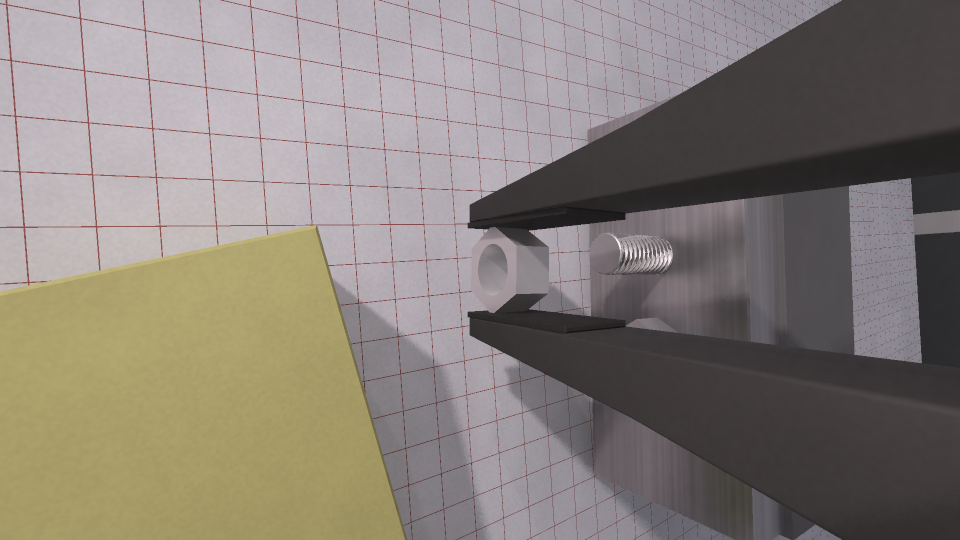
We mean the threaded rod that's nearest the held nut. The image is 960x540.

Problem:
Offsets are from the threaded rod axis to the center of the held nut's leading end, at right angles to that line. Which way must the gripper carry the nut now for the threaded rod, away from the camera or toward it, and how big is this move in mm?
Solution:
Toward the camera, 5.5 mm.
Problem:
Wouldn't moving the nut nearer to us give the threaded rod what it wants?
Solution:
Yes
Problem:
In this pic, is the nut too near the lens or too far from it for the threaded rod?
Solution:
Too far
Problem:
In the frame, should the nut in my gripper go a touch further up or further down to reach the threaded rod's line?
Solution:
up
